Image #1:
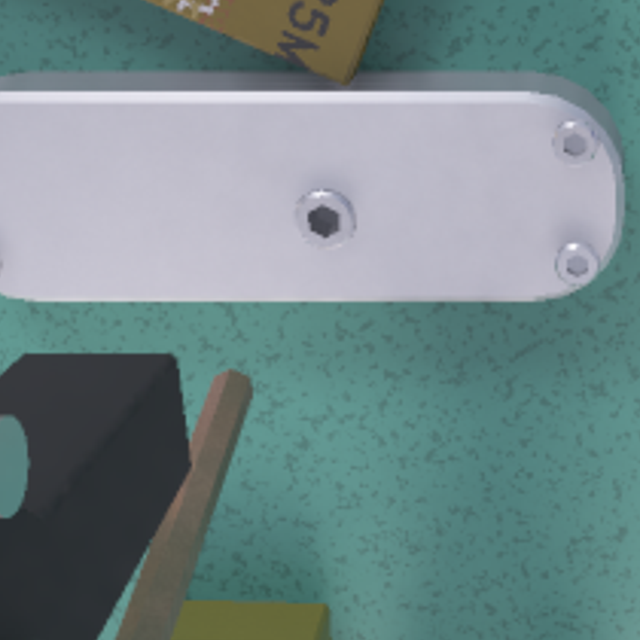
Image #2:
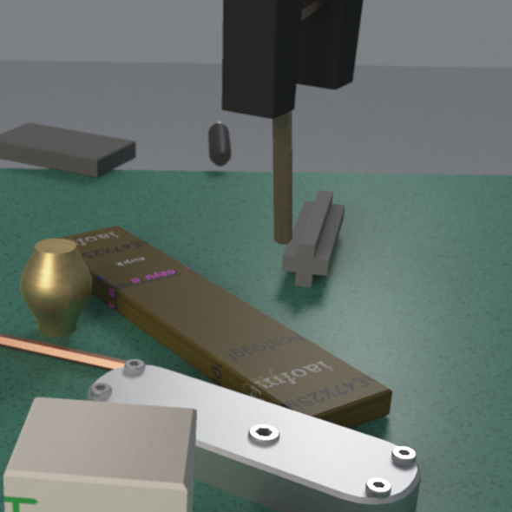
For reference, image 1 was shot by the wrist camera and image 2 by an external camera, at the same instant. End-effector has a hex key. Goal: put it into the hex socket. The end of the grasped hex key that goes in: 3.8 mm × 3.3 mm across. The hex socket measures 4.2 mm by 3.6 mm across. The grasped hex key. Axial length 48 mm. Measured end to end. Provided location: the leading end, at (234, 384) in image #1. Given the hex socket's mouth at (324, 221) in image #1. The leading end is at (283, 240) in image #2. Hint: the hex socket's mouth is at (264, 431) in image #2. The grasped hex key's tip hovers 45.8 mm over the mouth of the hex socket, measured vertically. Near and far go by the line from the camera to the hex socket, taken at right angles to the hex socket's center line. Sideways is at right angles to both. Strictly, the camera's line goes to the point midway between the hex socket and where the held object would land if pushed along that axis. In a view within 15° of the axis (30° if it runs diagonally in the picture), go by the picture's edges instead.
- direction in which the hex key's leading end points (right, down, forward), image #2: [0.08, 0.83, 0.55]
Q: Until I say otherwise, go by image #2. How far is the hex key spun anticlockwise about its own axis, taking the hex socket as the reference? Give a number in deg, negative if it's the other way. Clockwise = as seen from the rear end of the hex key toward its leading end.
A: 0
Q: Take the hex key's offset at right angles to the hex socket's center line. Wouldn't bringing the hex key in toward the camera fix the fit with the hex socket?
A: Yes
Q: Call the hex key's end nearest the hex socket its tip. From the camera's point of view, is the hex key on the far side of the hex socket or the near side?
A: The far side
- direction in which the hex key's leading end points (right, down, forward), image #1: [0.00, -0.57, 0.82]
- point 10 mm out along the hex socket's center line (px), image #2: (267, 393)
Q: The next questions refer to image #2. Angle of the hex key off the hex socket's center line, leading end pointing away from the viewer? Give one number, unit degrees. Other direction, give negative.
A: 10
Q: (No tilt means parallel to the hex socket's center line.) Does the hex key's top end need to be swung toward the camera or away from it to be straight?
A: The top end needs to be swung away from the camera.
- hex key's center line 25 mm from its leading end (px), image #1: (165, 576)
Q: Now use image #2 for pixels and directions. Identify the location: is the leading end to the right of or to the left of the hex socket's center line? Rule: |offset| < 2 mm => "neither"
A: neither
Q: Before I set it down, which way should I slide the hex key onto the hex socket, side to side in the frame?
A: Left
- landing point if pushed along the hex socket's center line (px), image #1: (327, 213)
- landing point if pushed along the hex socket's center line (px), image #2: (268, 430)
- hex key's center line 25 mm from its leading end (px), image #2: (282, 129)
